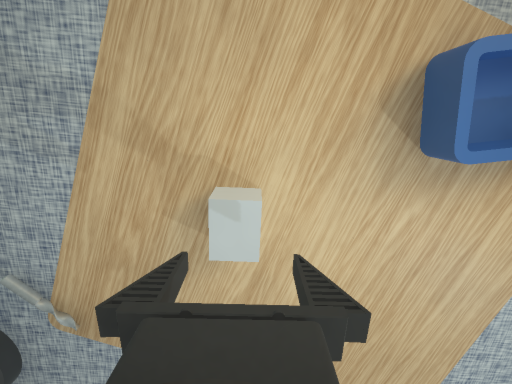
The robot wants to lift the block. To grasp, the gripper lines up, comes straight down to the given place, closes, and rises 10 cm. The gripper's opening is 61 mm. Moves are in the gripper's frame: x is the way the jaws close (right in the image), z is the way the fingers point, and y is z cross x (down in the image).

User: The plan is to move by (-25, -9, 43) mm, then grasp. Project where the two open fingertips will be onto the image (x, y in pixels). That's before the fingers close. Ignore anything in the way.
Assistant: (169, 216) and (252, 218)

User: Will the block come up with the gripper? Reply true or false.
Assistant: false

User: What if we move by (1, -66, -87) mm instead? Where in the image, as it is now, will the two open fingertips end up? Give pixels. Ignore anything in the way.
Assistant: (34, 196) and (402, 206)
